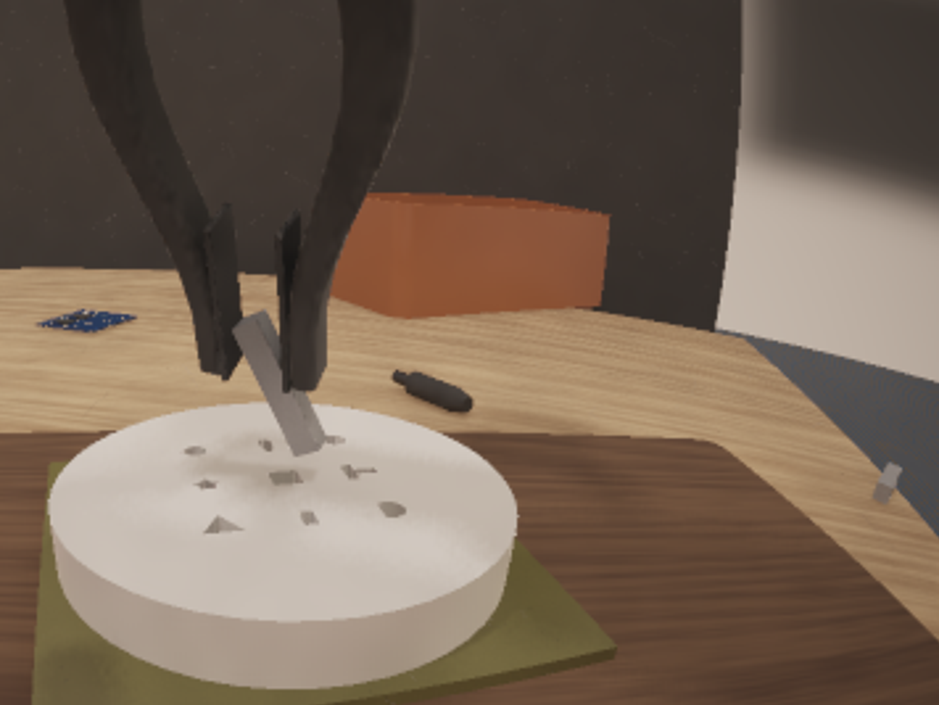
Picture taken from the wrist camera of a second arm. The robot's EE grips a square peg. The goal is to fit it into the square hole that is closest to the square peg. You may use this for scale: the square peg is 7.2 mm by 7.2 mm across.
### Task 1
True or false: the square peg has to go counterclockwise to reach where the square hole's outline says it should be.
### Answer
True.

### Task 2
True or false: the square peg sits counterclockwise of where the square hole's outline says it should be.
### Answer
False.

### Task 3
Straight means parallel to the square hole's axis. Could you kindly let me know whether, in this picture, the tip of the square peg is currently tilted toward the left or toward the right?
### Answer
The tip is tilted toward the right.

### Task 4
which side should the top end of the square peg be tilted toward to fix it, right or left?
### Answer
right

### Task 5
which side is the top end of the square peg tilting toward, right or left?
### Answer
left

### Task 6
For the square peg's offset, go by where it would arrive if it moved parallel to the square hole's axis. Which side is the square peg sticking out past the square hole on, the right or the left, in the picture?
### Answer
right

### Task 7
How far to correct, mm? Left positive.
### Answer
6.0 mm
